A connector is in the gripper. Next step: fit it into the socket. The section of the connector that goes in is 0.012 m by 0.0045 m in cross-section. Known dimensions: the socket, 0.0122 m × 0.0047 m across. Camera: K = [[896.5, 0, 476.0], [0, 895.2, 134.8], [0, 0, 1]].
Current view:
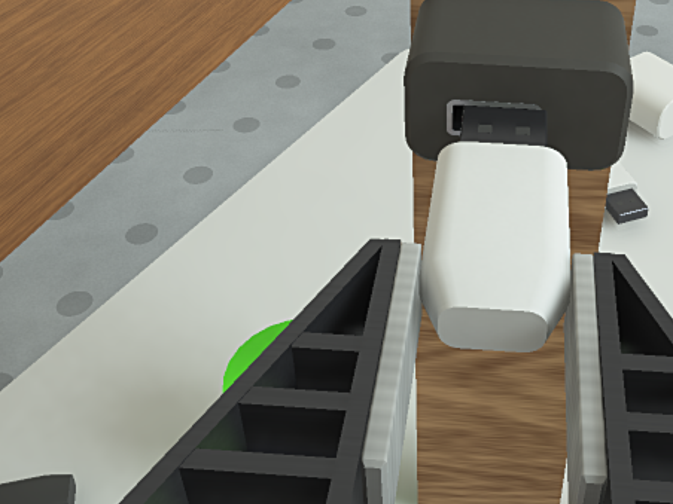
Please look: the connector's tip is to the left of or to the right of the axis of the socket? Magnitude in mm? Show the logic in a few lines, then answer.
Tip at (504, 119), socket at (493, 119)
Gap along the axis ≈ 1.3 mm
Pushed straight in, it lands at (504, 114)
Its miss has a component of 11.1 px to the right
Scale that way ≈ 6.8 px/mm
Offset = 11.1 / 6.8 = 1.6 mm
Answer: right, 1.6 mm
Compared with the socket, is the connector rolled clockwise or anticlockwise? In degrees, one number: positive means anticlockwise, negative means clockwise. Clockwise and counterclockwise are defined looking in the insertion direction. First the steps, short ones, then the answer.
Across its tip, its midline runs from (463, 117) to (545, 122)
Matched to the socket, that would run from (463, 117) to (545, 122)
So it's rolled about 0°
Answer: 0
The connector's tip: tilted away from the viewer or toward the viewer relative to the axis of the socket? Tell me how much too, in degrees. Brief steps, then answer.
If it were straight, the connector would be seen about 35° from end-on
It's seen about 35° from end-on
Its tail end leans 35 - 35 = 0°
Answer: 0 degrees
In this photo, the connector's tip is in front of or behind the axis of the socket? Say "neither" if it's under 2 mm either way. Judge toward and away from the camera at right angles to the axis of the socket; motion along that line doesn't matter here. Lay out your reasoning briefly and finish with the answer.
Tip at (504, 119), socket at (493, 119)
Gap along the axis ≈ 1.3 mm
Pushed straight in, it lands at (504, 114)
Its miss has a component of 6.3 px toward the viewer
Scale that way ≈ 5.57 px/mm
Offset = 6.3 / 5.57 = 1.1 mm
Answer: neither
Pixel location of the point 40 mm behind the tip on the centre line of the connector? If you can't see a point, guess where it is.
(492, 328)
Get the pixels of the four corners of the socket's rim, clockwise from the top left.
(452, 104), (536, 109), (533, 135), (451, 130)
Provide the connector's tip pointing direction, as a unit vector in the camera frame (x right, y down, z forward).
[0.06, -0.59, 0.81]
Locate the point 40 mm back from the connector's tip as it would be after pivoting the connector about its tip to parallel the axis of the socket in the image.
(492, 328)
